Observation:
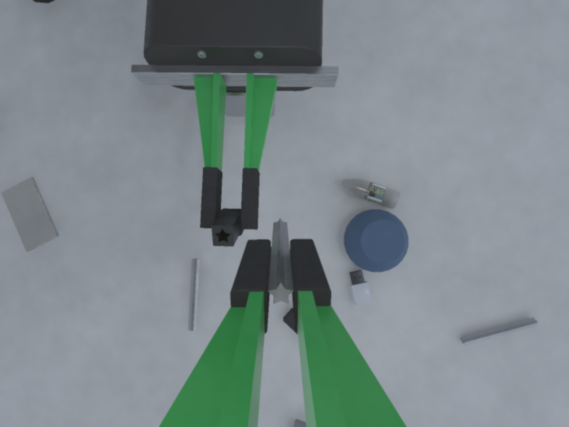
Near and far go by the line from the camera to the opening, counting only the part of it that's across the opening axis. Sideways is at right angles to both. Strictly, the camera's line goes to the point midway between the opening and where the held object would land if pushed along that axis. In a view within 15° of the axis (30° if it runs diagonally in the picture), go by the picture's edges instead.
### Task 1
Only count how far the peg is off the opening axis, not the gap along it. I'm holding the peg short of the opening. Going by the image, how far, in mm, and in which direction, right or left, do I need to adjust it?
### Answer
27.4 mm, left

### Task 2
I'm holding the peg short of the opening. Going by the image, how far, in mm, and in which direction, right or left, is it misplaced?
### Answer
27.4 mm, right

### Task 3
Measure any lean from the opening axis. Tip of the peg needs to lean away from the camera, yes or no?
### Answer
No

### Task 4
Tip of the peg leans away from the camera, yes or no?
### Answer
Yes

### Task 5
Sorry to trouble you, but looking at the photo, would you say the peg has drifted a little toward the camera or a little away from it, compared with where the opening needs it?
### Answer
toward

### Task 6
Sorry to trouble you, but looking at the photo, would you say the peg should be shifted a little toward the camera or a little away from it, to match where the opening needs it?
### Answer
away
